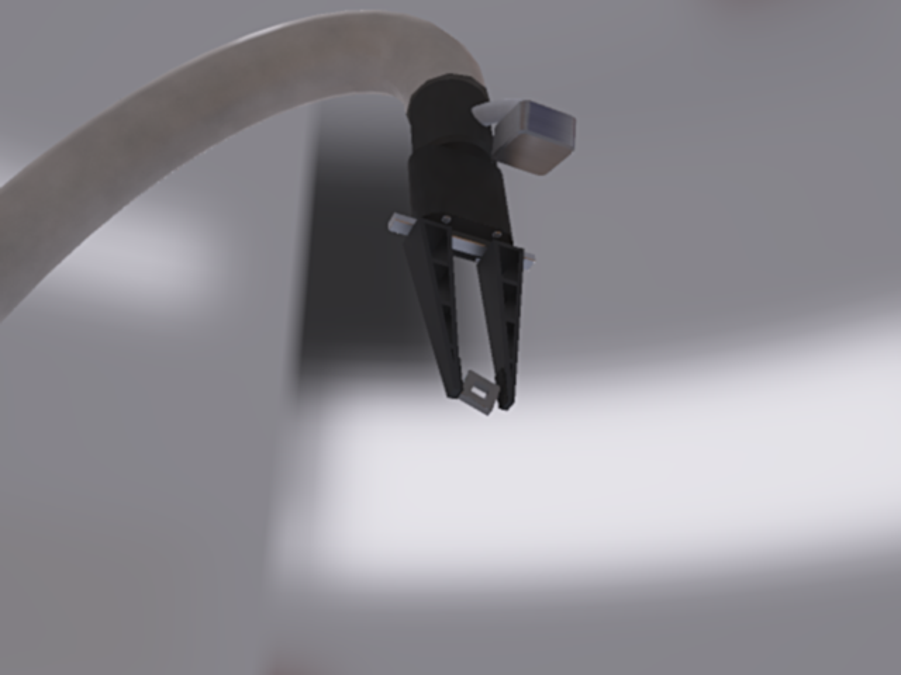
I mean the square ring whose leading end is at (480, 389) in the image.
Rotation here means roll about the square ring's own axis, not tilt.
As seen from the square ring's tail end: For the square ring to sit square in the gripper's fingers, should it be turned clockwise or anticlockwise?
clockwise
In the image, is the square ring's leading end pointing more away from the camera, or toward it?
toward
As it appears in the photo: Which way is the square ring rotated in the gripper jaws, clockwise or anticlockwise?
clockwise
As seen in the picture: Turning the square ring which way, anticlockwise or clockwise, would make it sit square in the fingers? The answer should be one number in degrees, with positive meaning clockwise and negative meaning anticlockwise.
-22.8
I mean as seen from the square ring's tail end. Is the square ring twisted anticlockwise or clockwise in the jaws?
anticlockwise
